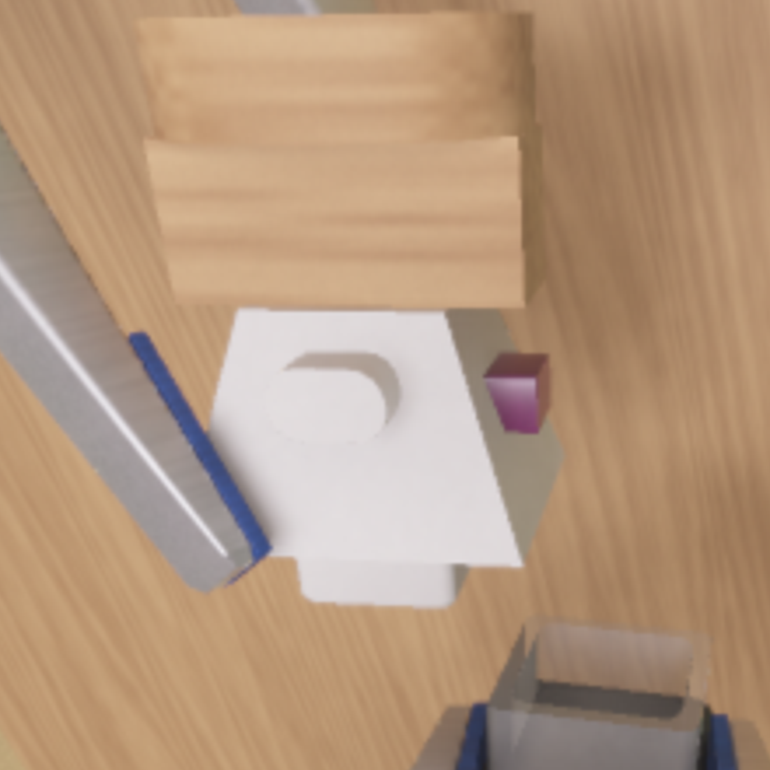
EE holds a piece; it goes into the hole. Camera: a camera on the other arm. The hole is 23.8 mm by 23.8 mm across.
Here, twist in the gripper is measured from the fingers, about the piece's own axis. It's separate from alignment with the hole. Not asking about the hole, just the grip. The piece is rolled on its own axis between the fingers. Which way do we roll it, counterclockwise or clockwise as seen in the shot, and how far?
Clockwise, 30°

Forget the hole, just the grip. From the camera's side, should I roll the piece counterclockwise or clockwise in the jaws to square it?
clockwise

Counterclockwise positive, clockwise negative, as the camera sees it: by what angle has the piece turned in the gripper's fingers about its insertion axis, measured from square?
30°

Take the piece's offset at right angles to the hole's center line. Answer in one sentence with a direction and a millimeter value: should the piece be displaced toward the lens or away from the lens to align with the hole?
It should be displaced 10 mm toward the lens.

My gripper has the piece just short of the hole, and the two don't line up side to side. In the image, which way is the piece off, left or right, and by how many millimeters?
Left, 30 mm

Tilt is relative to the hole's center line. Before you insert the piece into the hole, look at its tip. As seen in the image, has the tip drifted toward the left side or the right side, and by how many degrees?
The right side, 3 degrees

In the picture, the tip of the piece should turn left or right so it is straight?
left

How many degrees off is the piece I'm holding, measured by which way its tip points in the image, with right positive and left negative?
3°
